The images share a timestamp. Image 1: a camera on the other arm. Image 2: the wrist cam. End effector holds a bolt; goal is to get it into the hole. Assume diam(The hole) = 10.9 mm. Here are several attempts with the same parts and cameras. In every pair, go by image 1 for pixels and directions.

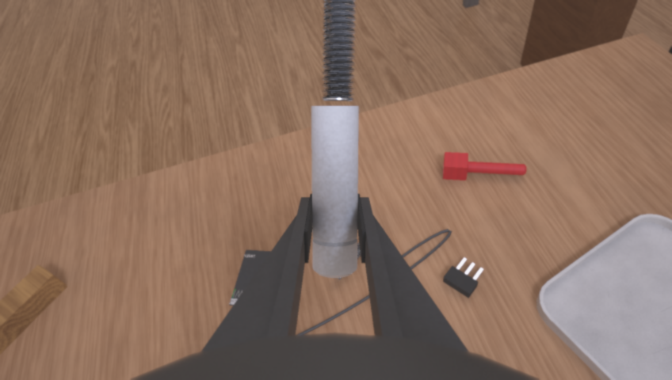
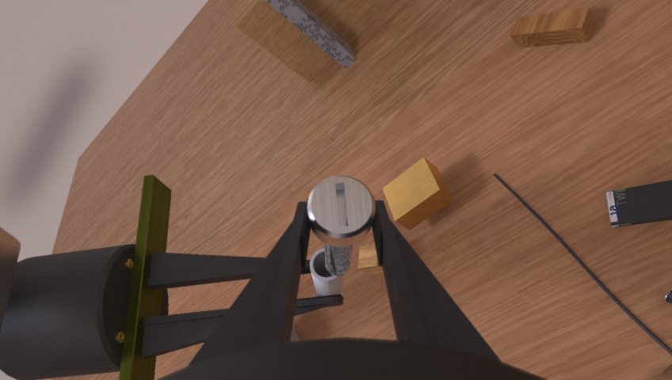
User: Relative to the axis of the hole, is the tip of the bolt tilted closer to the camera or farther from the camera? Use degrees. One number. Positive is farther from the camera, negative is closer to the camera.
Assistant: -2
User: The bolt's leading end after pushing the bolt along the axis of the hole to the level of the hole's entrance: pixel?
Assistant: (338, 105)
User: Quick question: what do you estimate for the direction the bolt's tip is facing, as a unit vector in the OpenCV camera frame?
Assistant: [-0.02, 0.99, 0.15]

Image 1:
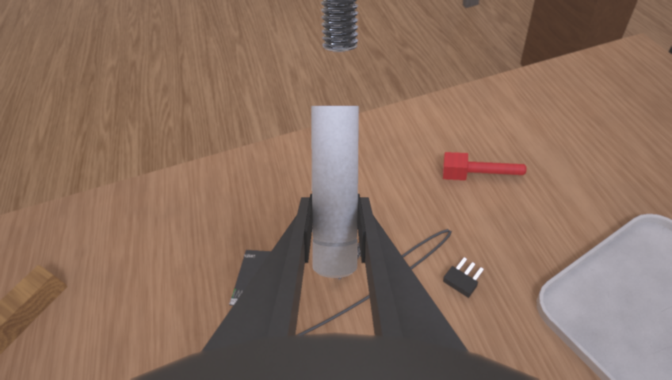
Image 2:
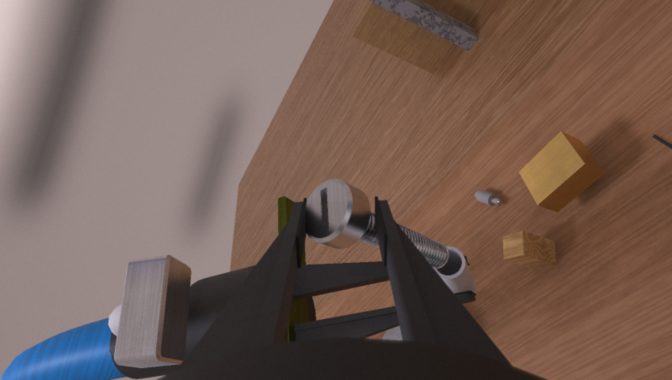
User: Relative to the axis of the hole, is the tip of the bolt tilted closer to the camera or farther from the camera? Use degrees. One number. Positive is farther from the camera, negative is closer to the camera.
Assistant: 21
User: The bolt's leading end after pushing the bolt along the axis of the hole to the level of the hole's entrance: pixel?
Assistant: (340, 105)
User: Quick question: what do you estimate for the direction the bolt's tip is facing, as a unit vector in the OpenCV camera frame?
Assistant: [0.02, 0.86, 0.52]

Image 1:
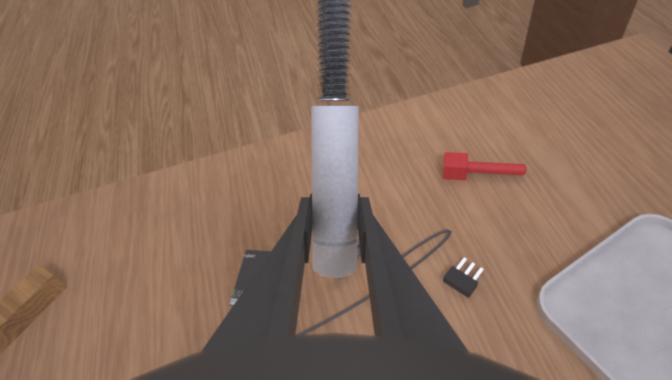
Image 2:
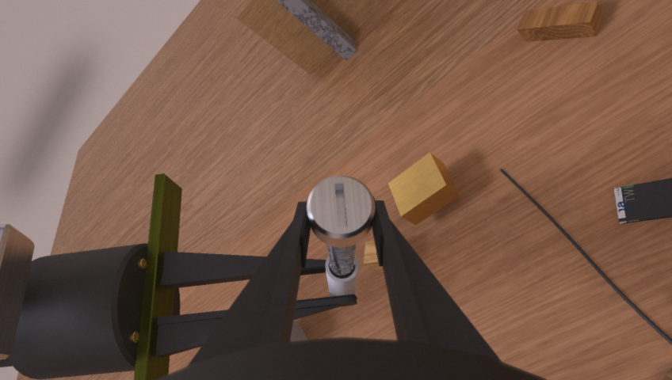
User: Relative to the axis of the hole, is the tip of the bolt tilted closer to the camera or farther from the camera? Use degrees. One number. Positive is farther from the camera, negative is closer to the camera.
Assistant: 0
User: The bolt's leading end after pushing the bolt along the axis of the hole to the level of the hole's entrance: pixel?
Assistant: (334, 105)
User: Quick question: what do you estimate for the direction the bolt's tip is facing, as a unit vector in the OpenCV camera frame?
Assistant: [0.00, 0.98, 0.18]

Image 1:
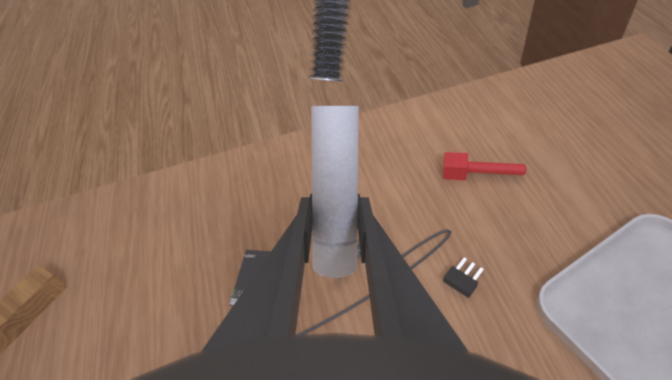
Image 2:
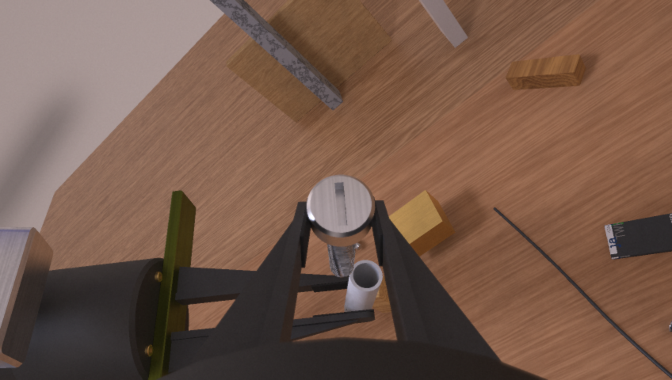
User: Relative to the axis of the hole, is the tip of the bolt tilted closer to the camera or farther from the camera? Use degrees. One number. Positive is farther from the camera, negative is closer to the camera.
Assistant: 3
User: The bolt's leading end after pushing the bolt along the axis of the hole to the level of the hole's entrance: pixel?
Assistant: (326, 106)
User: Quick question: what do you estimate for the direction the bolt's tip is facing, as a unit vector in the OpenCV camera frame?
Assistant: [-0.09, 0.97, 0.24]

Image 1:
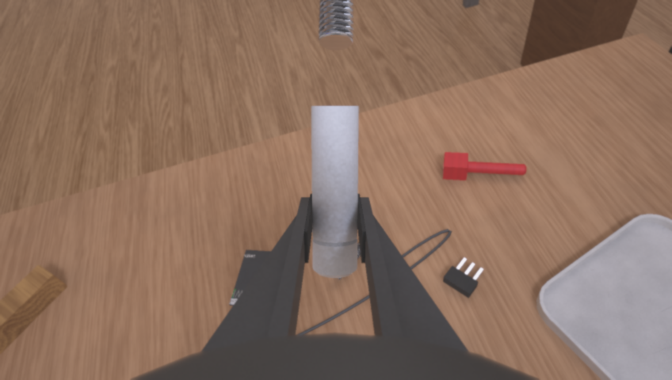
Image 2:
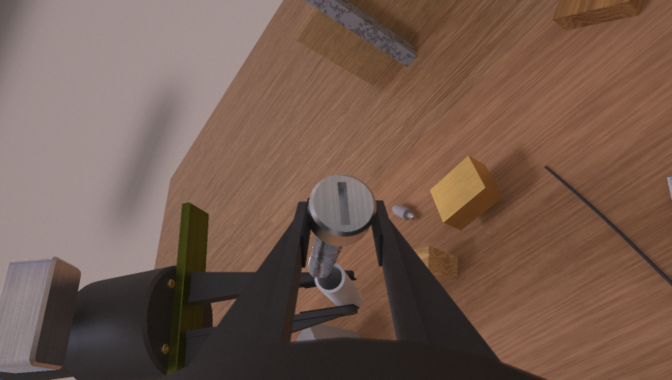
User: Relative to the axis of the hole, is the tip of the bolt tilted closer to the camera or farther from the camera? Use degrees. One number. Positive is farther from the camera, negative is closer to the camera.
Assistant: -20
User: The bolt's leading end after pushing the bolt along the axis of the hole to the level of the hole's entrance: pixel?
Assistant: (335, 105)
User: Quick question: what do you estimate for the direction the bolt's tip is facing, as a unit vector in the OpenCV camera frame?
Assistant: [-0.01, 0.99, -0.17]

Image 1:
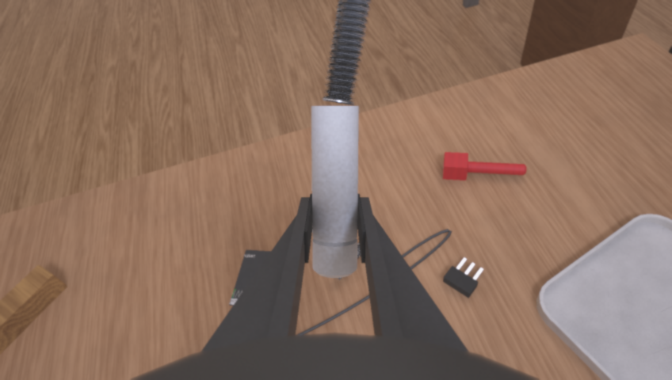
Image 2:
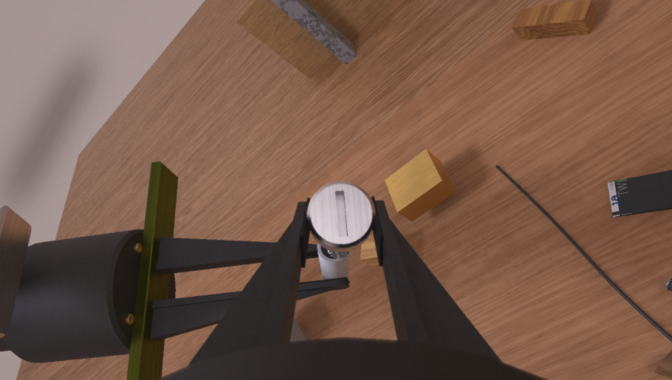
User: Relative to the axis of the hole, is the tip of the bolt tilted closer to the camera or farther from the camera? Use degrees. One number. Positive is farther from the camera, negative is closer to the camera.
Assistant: -1
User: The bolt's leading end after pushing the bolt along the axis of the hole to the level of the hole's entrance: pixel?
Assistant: (338, 105)
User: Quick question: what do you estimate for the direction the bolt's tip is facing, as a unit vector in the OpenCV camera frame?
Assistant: [-0.16, 0.97, 0.17]
